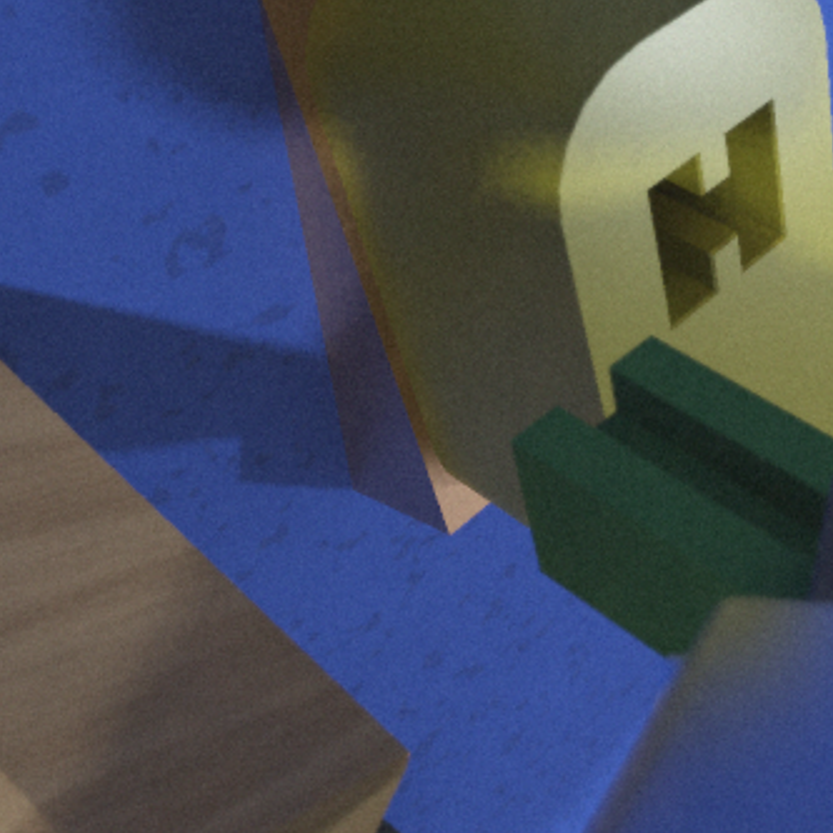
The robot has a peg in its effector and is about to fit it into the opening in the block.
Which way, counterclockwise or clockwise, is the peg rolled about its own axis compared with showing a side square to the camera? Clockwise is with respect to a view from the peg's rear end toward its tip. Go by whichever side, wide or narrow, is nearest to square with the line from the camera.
Clockwise

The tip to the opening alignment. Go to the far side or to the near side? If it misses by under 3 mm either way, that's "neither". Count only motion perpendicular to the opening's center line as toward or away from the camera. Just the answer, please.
Far side

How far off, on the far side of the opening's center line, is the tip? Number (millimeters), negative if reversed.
-15.5

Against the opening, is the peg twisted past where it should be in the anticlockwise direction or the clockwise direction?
clockwise

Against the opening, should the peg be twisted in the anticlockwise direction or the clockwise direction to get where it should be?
anticlockwise
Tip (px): (595,453)
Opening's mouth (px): (721,215)
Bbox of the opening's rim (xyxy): [652, 106, 783, 323]
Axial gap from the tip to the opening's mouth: 11.4 mm
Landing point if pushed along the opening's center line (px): (491,388)
